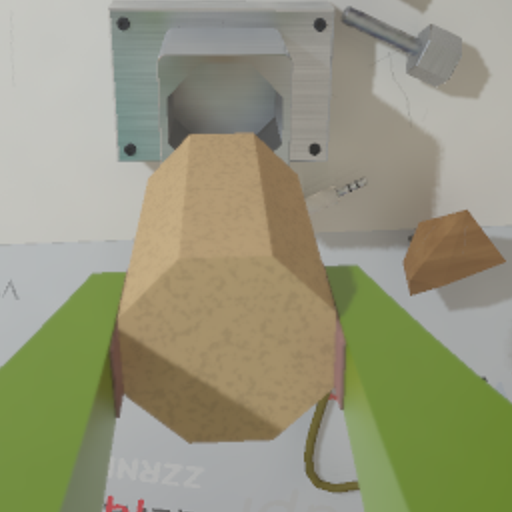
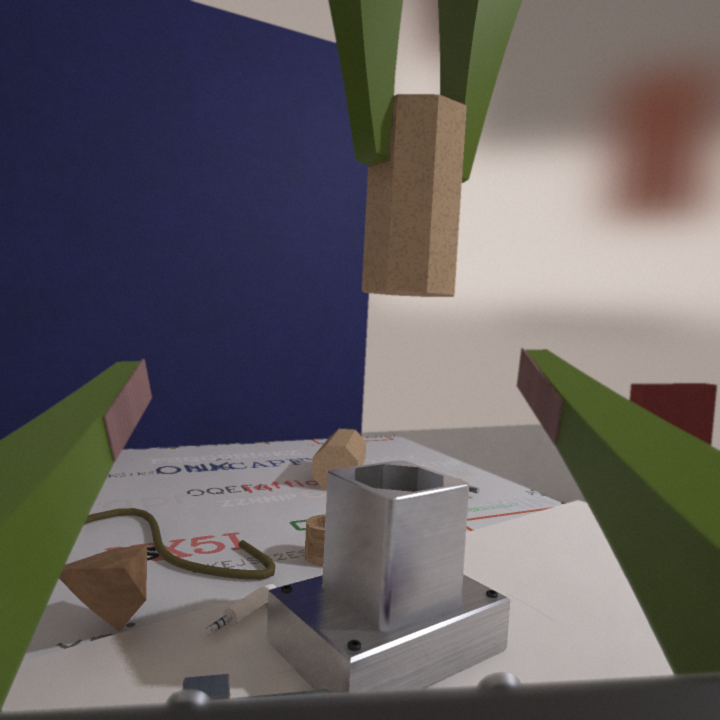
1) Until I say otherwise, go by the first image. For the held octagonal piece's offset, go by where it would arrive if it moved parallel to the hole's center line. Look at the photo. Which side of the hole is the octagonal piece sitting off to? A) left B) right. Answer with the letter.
A
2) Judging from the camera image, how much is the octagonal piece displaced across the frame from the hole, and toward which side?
1.3 mm toward the left
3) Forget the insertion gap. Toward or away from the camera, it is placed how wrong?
Too far away from the camera
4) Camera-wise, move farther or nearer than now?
Nearer
